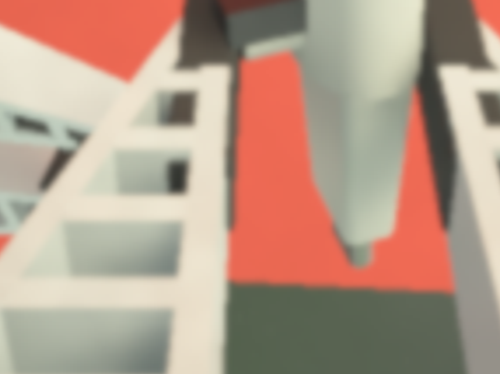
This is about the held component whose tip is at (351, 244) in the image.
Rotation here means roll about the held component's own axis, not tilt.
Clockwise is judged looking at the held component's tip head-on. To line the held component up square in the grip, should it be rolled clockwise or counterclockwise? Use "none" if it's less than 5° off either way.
counterclockwise

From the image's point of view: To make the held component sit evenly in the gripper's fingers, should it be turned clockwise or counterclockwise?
clockwise
